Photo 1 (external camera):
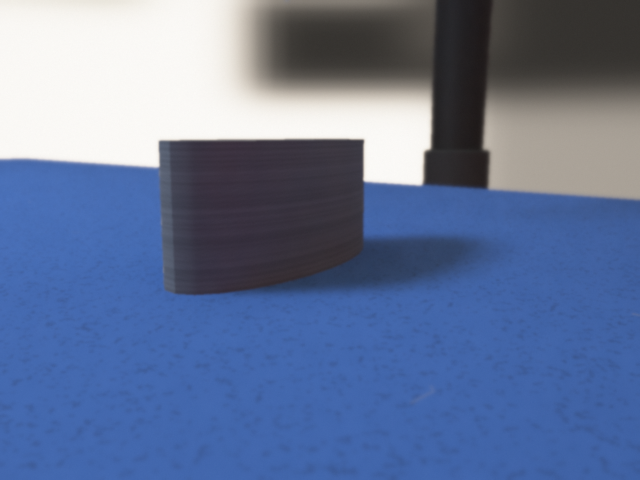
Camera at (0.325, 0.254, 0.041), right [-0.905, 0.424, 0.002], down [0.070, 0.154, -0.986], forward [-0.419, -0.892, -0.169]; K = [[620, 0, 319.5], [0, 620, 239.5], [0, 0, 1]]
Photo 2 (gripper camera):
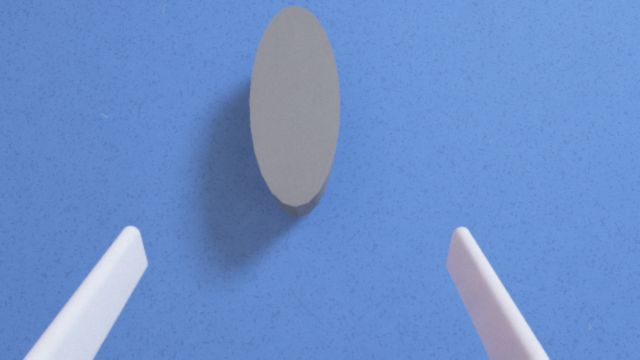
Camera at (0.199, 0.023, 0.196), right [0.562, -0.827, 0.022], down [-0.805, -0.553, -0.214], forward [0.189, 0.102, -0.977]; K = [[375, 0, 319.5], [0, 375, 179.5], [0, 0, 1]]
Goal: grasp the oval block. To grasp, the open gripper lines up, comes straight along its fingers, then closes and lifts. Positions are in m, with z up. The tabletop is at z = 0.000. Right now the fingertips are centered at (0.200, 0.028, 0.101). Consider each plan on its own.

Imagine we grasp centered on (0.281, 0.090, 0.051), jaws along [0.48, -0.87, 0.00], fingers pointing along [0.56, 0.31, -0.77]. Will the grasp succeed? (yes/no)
no

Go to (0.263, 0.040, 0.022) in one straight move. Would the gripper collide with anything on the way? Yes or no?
Yes

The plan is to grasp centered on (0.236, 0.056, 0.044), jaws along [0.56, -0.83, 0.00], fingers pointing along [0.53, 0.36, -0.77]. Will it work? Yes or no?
No

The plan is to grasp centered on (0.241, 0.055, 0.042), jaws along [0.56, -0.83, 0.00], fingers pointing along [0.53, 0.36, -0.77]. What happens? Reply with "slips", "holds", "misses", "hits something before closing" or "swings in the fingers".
slips

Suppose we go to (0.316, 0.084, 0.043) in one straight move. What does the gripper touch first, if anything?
Nothing

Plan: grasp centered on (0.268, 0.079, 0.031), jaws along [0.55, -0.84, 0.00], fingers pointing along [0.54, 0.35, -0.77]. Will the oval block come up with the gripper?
Yes

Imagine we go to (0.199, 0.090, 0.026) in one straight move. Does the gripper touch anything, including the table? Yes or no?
Yes

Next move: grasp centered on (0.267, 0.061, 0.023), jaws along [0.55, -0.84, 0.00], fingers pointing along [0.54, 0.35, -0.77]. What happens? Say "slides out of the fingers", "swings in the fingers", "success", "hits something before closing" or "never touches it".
success

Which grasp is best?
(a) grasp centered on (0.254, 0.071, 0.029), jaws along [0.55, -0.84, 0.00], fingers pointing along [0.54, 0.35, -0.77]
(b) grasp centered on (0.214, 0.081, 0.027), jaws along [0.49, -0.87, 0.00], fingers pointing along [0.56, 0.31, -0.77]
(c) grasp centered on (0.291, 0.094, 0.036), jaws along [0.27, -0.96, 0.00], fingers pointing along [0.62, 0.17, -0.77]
(a)

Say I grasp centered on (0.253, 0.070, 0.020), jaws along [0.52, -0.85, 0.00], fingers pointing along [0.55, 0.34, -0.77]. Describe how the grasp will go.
It's held firmly, and lifts cleanly.

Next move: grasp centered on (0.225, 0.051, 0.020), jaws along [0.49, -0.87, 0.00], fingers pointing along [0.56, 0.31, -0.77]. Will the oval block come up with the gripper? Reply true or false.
true

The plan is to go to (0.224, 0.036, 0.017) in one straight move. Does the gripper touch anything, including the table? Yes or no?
No

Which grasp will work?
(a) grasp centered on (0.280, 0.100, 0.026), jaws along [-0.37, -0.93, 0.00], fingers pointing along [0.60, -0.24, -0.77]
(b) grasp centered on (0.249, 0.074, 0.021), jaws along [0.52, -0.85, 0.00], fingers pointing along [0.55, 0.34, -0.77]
(b)

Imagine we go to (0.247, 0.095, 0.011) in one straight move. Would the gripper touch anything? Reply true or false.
true
